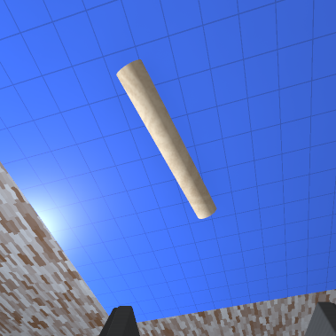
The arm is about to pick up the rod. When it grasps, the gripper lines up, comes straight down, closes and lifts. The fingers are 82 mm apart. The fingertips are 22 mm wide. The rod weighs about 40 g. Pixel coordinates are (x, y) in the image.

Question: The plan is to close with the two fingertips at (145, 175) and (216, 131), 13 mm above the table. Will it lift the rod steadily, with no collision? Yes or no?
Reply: Yes
